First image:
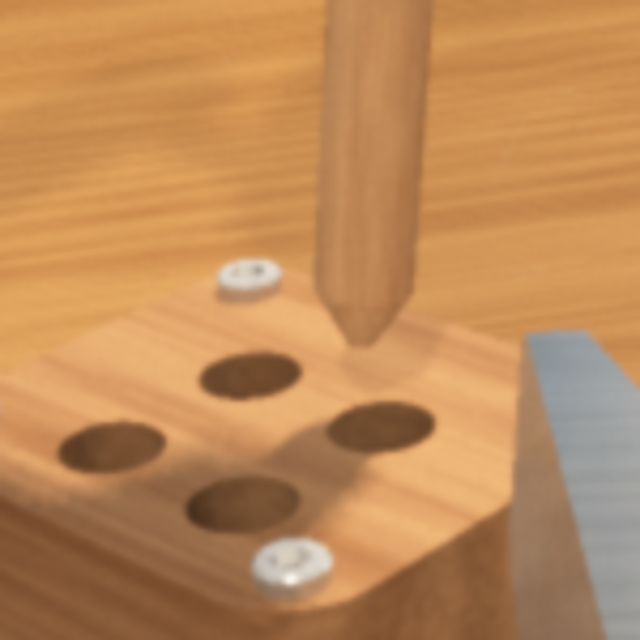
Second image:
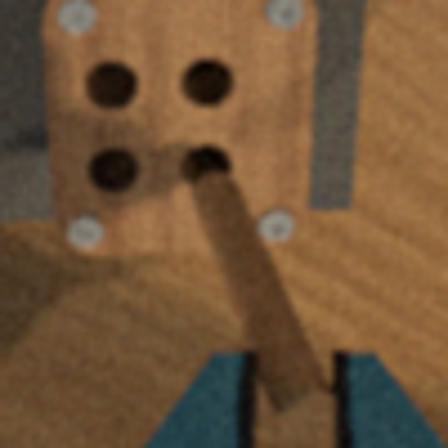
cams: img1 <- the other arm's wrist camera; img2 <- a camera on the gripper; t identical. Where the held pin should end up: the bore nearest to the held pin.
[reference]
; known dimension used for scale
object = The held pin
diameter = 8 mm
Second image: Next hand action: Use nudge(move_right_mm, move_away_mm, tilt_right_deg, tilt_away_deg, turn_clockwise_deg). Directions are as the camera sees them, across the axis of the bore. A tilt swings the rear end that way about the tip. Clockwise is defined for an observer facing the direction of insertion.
nudge(-0.2, 1.5, -7, -4, 0)
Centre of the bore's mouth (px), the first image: [381, 427]
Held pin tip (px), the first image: [360, 343]
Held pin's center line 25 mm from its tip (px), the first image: [377, 38]
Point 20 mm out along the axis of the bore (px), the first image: [362, 199]
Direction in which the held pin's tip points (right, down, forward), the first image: [-0.07, 0.88, 0.46]
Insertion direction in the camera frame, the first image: [0.06, 0.85, 0.52]
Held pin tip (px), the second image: [209, 179]
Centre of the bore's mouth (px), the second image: [206, 167]
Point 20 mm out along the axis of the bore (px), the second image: [215, 225]
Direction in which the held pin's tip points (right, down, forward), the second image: [-0.26, -0.59, 0.76]
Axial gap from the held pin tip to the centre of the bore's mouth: 7.2 mm
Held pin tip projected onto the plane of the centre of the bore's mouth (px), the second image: [206, 159]
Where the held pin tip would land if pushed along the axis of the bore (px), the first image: [367, 421]
